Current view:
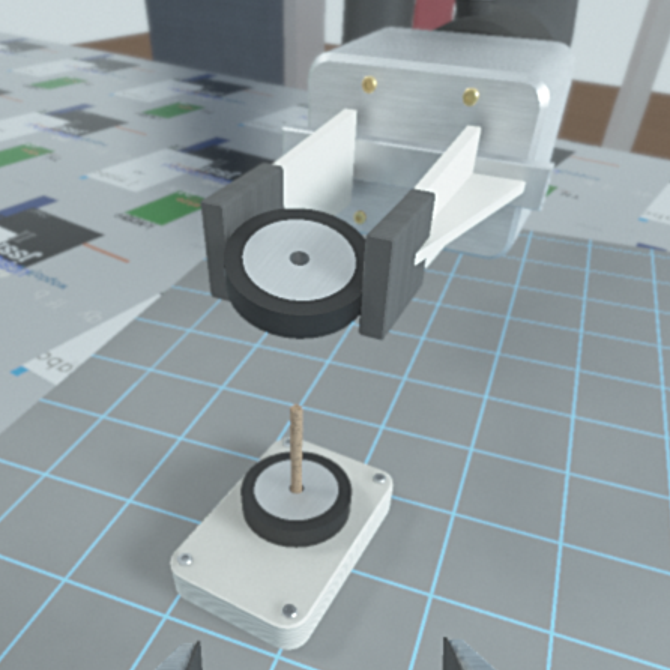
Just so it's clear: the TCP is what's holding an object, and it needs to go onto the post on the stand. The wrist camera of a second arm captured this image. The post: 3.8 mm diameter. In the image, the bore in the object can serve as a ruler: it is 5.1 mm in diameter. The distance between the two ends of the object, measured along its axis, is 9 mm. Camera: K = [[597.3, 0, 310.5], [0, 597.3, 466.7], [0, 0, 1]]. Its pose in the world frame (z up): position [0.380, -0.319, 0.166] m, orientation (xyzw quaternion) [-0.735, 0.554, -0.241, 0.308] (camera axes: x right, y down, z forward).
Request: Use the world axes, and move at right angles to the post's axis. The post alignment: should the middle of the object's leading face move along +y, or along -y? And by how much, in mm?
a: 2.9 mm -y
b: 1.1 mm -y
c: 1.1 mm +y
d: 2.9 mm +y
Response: b
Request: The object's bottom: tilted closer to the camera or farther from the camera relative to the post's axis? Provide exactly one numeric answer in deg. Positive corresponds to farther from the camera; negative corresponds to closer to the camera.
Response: 17.5
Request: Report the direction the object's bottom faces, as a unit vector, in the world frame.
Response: [0.27, 0.13, -0.95]
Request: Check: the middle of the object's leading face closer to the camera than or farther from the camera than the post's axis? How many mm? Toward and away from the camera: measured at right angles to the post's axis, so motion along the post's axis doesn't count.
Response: 5.9 mm farther
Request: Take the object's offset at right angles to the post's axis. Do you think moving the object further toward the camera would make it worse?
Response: No
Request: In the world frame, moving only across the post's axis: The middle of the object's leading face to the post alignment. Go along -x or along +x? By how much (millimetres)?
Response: 5.8 mm -x
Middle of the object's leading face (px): (297, 285)
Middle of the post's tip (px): (296, 407)
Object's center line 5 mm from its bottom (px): (298, 271)
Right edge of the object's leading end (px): (368, 288)
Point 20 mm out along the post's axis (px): (295, 349)
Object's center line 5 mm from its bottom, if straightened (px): (297, 267)
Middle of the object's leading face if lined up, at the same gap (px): (295, 297)
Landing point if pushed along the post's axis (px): (298, 395)
